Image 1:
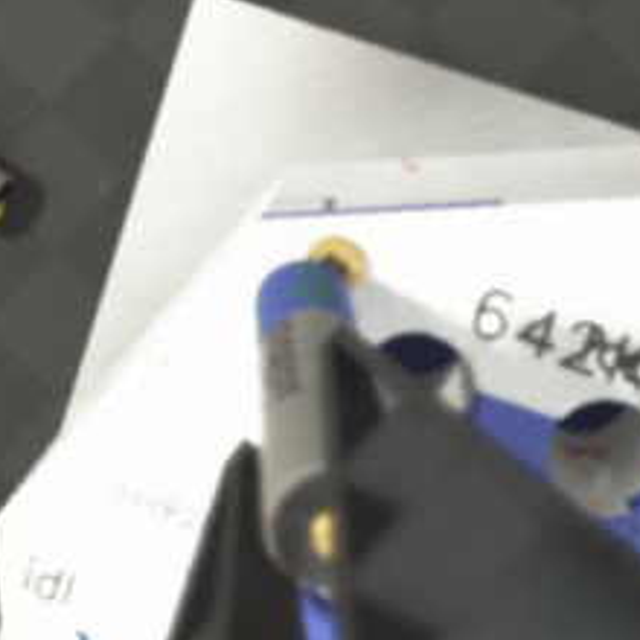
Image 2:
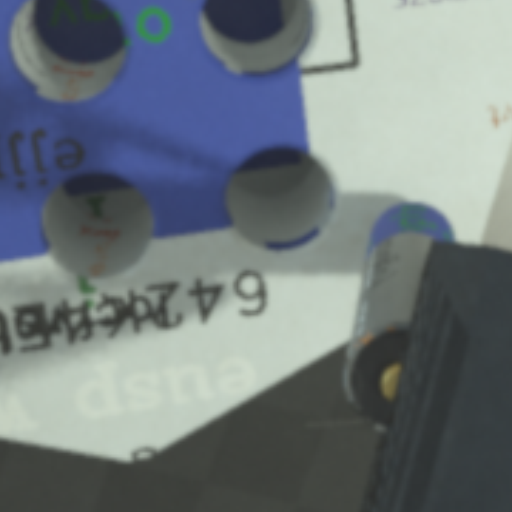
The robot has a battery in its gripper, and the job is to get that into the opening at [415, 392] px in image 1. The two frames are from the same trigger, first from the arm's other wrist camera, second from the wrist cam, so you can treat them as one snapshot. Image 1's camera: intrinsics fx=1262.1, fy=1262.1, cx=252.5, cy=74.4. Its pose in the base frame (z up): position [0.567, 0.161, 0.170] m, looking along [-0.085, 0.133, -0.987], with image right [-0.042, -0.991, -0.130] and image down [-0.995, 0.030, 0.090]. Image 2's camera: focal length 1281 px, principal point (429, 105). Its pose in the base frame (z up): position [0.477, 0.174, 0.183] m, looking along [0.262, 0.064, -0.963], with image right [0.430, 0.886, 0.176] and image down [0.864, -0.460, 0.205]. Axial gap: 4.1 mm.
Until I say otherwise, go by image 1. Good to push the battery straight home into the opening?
No. Swing the battery's back end 9° left and 5° to the near side, pivoting on its tip. Shift the battery 0.0136 m right and 0.0088 m to the far side. Then guide it straight in.
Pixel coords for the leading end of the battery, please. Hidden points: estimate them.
(301, 303)
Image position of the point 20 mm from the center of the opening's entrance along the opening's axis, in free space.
(414, 463)
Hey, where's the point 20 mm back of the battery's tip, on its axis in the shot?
(314, 385)
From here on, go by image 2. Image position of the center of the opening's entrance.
(280, 200)
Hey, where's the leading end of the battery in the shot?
(412, 243)
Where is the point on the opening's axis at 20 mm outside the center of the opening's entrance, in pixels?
(293, 252)
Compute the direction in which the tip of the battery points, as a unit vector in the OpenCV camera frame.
[0.00, -0.17, 0.99]
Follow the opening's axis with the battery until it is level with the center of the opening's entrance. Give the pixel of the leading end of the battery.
(407, 232)
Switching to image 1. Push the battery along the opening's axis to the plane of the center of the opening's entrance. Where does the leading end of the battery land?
(305, 293)
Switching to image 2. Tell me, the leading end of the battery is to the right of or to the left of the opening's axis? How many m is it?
right, 0.0129 m
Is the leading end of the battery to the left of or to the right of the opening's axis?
right
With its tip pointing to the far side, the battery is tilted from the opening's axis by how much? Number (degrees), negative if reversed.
6
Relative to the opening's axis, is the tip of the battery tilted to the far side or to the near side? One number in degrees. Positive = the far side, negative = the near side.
6
